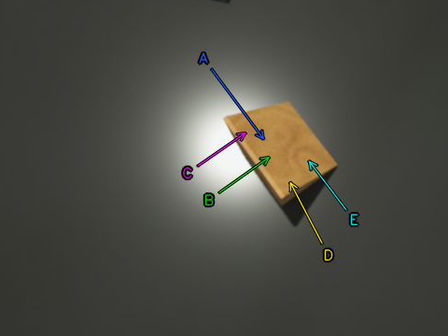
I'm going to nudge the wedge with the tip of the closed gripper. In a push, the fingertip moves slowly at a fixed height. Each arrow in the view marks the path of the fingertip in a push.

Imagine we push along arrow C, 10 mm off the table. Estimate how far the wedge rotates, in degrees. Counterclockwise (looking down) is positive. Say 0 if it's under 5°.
-46
